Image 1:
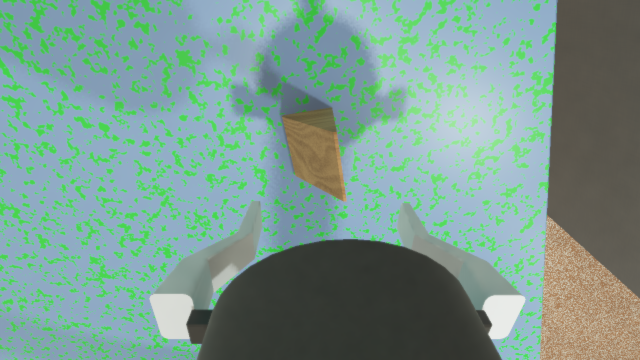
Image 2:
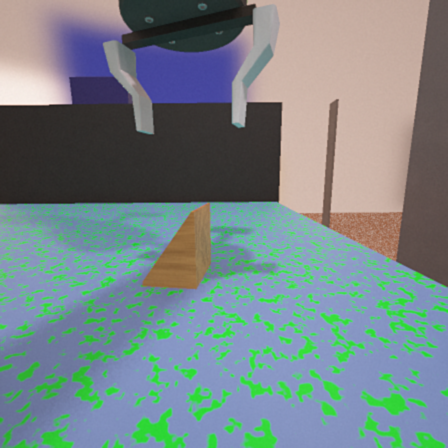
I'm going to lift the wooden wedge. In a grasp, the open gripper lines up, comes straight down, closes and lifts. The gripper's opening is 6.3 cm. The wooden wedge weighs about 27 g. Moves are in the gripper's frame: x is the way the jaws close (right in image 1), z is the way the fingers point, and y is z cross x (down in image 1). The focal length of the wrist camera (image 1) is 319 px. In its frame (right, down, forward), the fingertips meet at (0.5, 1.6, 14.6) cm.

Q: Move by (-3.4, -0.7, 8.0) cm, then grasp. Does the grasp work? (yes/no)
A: no
